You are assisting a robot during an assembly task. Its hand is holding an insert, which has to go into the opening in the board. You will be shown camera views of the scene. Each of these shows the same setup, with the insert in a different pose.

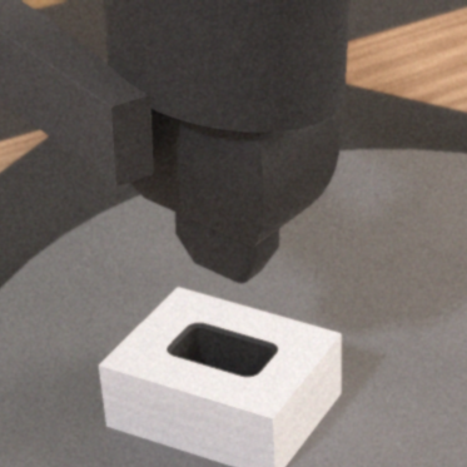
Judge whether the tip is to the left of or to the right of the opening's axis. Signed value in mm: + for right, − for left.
1
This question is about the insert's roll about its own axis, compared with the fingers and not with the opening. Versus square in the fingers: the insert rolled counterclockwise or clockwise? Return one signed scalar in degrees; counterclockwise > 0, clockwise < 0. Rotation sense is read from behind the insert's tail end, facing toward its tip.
17
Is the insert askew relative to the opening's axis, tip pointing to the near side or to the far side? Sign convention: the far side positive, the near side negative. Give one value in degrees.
2
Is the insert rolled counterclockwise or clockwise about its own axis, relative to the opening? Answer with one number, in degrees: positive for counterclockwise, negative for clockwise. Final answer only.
-9
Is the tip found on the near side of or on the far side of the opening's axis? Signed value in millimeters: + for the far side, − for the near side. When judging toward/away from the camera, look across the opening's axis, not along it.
1
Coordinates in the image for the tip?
(227, 265)
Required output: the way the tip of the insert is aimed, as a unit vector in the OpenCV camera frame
[-0.10, 0.77, 0.63]

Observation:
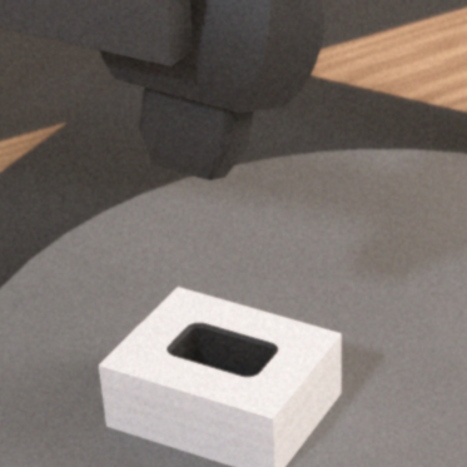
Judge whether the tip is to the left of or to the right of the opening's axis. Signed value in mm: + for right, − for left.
-3
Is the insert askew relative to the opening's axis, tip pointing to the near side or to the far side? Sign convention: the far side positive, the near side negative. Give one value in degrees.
-18
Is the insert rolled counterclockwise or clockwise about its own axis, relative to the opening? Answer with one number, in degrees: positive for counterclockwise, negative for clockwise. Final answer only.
0
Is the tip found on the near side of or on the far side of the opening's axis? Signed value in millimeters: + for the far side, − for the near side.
2
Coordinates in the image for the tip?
(188, 170)
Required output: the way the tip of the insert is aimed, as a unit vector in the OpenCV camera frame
[-0.21, 0.93, 0.30]

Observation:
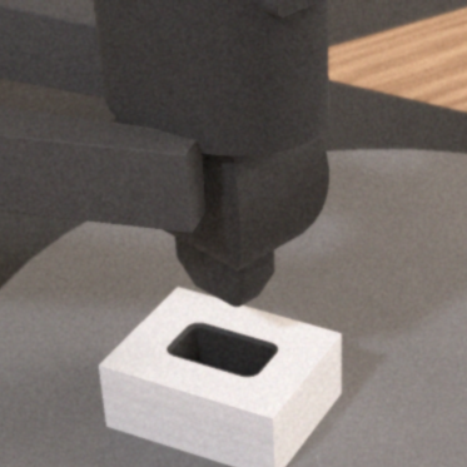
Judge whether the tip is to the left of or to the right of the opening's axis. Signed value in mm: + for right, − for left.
1
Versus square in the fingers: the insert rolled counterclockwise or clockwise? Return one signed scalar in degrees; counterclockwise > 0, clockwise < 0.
-27
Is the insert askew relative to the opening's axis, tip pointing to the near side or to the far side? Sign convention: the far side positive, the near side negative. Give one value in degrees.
0
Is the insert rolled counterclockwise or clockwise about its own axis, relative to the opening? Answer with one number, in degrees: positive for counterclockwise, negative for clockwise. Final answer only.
-17
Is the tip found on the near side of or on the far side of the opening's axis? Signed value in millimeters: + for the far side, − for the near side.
2
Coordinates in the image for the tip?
(227, 288)
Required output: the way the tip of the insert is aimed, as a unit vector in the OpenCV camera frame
[-0.06, 0.79, 0.62]

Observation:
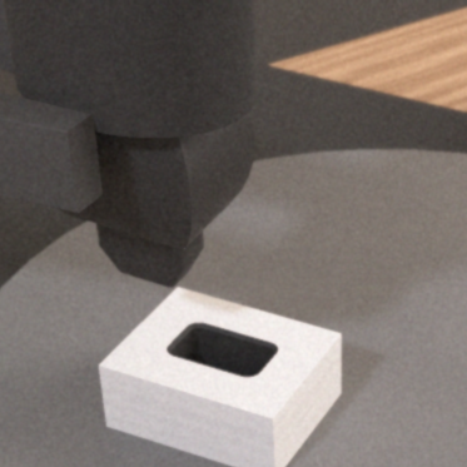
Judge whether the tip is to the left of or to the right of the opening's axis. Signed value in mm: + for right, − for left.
-9
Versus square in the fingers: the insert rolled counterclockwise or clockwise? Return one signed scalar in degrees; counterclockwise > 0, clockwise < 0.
0
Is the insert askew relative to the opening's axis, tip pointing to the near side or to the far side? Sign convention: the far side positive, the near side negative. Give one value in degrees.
2
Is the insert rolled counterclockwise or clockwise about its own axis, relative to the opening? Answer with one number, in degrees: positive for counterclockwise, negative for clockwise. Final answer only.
-1
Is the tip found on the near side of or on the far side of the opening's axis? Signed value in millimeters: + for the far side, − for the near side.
4
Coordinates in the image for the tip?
(154, 270)
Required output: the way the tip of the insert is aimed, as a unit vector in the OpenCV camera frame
[-0.07, 0.76, 0.64]

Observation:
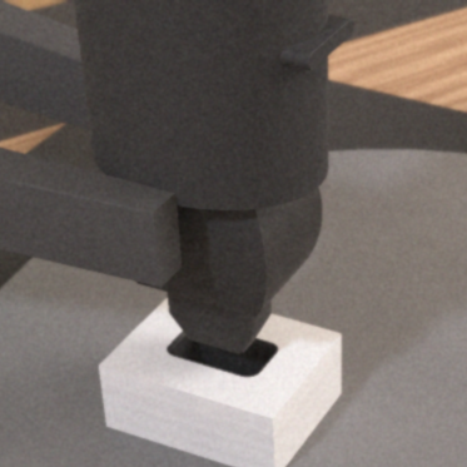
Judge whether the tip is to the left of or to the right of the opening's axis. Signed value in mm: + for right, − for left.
0
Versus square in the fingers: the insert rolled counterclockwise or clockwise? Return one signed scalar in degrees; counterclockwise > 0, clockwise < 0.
0
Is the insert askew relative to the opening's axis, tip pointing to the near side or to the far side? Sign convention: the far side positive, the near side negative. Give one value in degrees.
0
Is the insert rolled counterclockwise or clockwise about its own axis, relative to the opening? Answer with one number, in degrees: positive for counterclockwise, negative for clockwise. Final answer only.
0
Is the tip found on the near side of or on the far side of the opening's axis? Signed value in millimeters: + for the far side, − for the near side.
0
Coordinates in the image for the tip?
(221, 336)
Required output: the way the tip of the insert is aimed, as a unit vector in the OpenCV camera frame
[-0.06, 0.79, 0.62]

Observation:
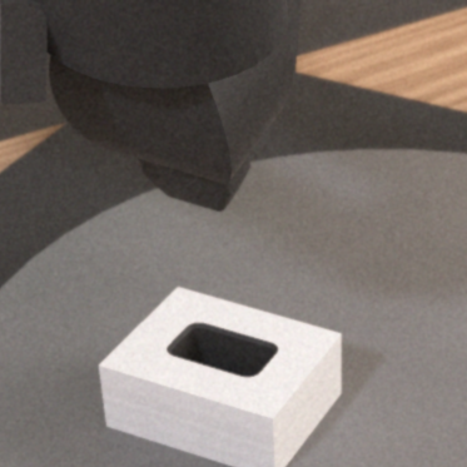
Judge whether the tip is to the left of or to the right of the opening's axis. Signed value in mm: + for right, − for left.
-1
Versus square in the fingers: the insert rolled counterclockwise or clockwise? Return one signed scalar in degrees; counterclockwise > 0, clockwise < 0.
31
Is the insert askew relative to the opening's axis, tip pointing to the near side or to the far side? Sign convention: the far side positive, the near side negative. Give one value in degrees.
14
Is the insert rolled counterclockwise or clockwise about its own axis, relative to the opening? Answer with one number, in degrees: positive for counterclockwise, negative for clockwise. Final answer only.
-1
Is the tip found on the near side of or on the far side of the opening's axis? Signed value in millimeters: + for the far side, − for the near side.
1
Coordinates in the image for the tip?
(202, 191)
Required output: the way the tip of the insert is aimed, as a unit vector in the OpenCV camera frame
[0.03, 0.61, 0.79]

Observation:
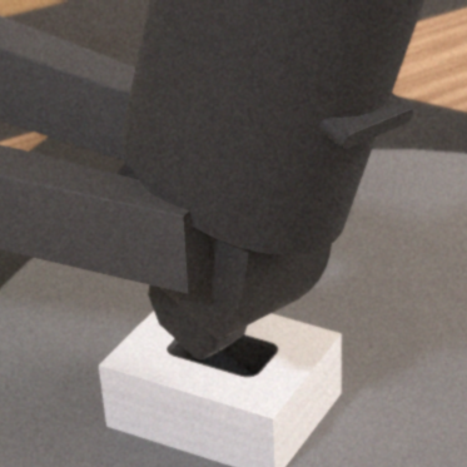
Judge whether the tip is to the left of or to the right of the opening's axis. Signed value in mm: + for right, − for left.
-4
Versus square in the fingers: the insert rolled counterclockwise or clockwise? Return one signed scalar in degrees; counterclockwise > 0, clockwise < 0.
-17
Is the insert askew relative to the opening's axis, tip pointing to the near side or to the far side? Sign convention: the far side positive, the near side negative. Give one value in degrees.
9
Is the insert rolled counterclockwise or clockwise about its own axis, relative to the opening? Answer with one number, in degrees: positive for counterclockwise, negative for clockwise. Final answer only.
-17
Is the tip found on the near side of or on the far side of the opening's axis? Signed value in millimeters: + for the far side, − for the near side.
-4
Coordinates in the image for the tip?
(190, 334)
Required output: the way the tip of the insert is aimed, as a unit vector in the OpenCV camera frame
[-0.32, 0.68, 0.66]

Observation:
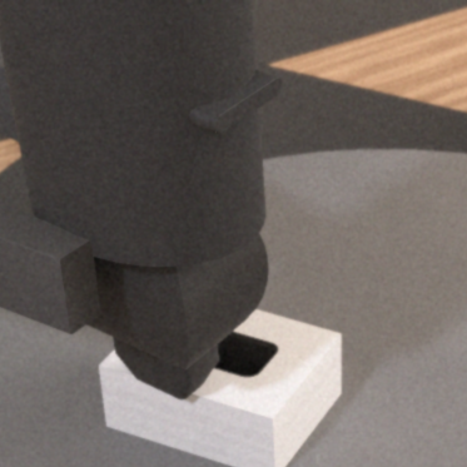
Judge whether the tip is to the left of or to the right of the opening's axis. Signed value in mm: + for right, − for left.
-8
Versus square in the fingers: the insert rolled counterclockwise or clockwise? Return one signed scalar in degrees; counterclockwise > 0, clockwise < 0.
0
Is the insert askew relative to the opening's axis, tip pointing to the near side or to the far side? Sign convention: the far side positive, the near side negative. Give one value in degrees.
2
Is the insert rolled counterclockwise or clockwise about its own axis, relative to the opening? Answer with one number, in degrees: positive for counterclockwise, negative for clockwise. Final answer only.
-10
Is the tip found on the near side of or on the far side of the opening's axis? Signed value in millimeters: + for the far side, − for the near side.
-7
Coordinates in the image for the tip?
(169, 379)
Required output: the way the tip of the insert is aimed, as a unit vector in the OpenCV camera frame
[-0.04, 0.76, 0.65]
